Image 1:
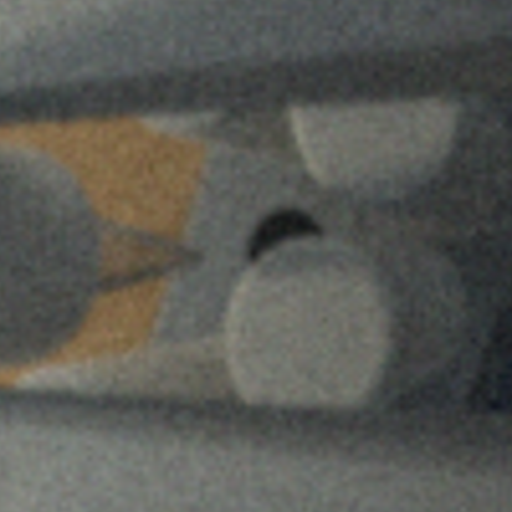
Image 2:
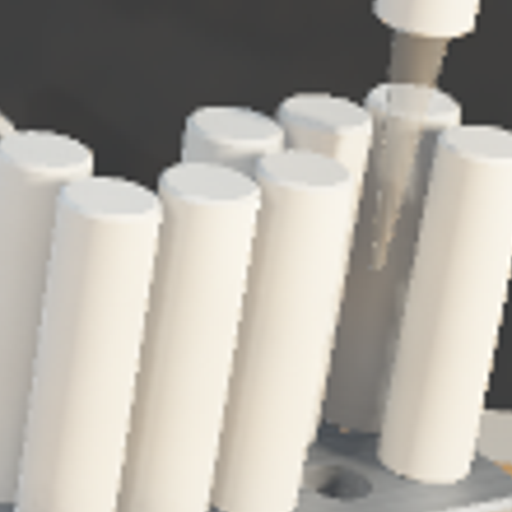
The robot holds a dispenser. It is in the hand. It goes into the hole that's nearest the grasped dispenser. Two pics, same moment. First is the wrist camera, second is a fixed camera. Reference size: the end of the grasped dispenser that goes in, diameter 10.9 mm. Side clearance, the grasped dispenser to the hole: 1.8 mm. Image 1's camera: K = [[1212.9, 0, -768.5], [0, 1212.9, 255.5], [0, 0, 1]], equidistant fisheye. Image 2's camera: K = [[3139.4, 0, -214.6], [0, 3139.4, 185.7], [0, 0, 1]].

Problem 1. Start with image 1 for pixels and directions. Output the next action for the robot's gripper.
It's lined up and straight, so push it straight in.
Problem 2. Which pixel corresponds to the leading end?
(195, 255)
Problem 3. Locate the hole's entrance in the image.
(287, 256)
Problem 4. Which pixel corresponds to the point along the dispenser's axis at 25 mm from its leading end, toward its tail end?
(123, 255)
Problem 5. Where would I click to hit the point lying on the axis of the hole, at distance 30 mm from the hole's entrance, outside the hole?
(236, 255)
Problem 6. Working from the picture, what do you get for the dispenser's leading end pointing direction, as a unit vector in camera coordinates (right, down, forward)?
[0.90, 0.00, 0.43]
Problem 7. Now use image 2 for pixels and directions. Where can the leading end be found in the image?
(376, 267)
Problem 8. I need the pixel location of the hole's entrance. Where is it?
(336, 481)
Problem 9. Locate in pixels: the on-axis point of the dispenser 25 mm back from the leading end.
(398, 151)
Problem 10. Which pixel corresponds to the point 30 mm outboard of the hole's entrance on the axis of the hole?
(361, 350)
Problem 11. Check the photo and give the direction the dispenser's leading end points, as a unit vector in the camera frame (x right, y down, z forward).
[-0.09, 0.91, 0.40]
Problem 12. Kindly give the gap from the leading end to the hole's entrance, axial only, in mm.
48.4
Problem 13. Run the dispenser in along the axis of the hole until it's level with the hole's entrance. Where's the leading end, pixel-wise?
(336, 481)
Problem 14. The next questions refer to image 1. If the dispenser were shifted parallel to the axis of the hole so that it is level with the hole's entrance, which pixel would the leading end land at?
(288, 256)
